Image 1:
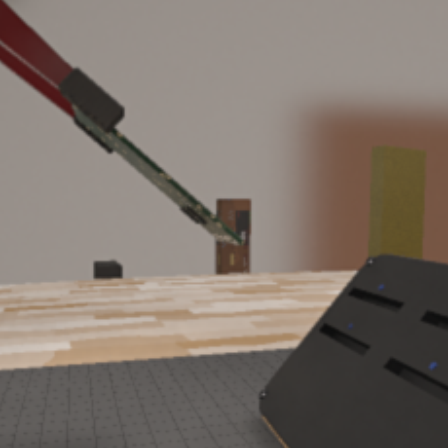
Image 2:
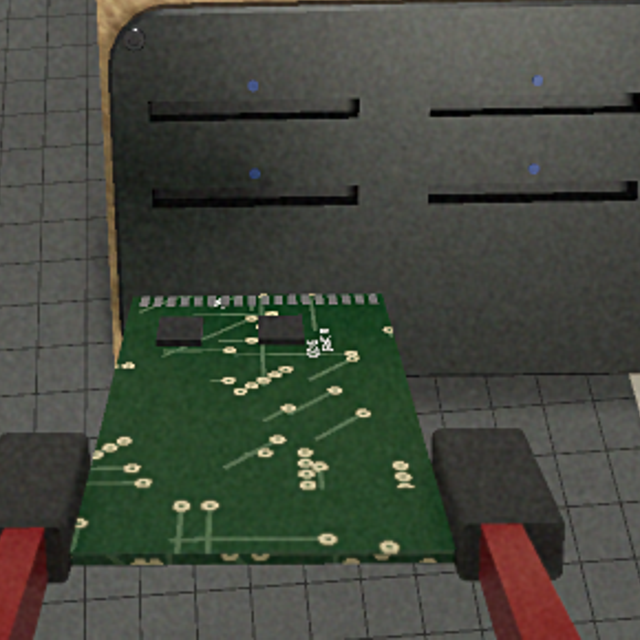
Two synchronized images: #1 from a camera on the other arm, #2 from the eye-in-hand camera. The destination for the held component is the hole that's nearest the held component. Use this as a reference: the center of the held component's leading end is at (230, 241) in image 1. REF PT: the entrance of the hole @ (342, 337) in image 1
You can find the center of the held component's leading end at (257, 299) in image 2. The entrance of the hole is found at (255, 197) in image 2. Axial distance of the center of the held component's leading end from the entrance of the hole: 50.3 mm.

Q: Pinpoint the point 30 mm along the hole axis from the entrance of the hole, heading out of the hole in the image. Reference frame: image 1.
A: (277, 282)

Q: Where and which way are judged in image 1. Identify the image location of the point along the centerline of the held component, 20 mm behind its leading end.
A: (182, 199)

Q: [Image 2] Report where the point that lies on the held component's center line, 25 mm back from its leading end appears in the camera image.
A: (258, 375)

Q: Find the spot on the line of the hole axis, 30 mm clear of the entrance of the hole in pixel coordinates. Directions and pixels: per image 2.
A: (256, 252)

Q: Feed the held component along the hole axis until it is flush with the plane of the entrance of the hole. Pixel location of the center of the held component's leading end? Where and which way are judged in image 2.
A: (255, 197)

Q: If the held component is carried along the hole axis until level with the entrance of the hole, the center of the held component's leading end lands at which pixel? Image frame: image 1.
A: (342, 337)

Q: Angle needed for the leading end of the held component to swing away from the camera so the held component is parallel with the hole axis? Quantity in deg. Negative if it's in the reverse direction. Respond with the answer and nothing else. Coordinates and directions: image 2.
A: 0.0

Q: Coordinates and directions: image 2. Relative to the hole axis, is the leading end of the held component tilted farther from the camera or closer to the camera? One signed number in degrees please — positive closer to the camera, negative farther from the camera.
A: 0.0
